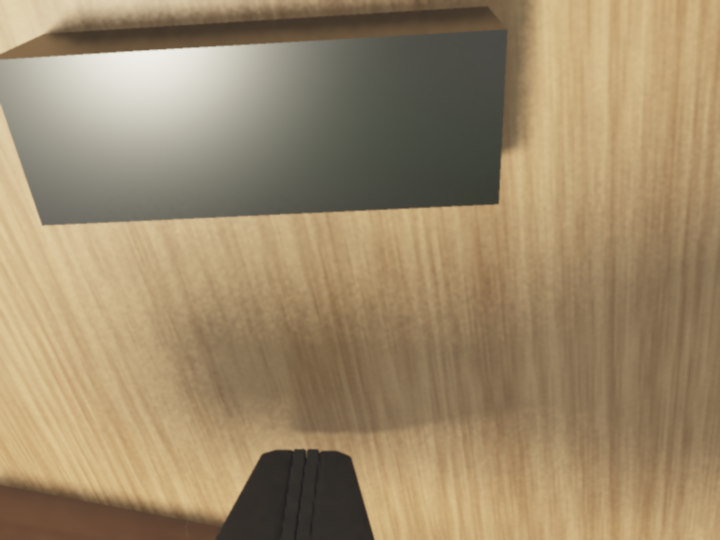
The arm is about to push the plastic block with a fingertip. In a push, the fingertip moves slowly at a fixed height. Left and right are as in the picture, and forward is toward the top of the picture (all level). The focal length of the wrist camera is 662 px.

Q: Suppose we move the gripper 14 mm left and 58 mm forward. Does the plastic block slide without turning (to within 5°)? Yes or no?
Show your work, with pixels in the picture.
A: The push goes from [307, 461] to [174, 123].
In the picture, it goes mostly up.
The center of mass is at [264, 116].
The push's line passes left of the center of mass.
Pushing up, left of the center of mass, turns it clockwise.
Answer: No
